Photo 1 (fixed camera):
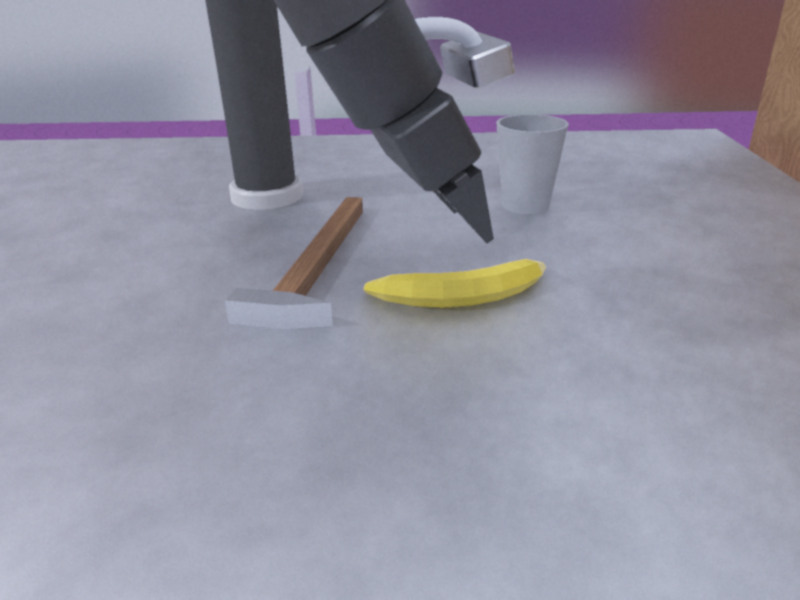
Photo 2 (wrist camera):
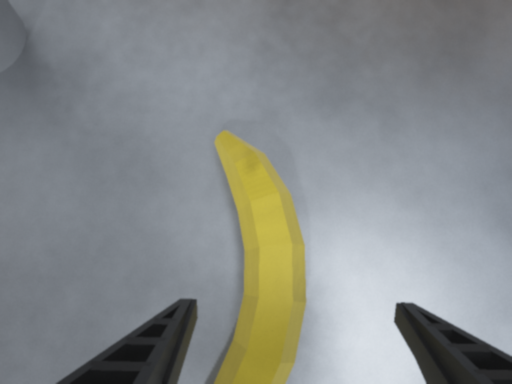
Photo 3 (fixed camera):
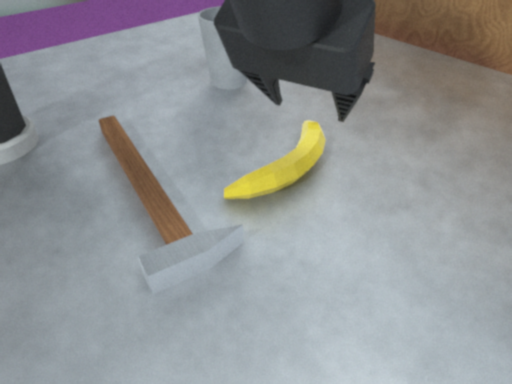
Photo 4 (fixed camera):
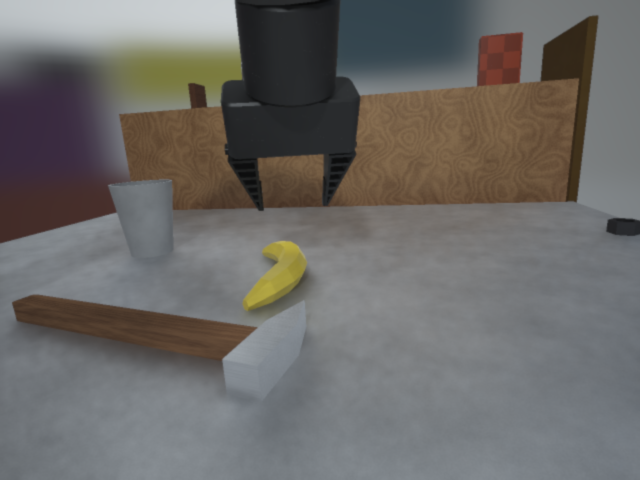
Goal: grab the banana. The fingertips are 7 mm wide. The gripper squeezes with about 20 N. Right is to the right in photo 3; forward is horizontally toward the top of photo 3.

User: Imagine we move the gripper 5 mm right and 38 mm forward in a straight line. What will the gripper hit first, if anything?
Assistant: Nothing
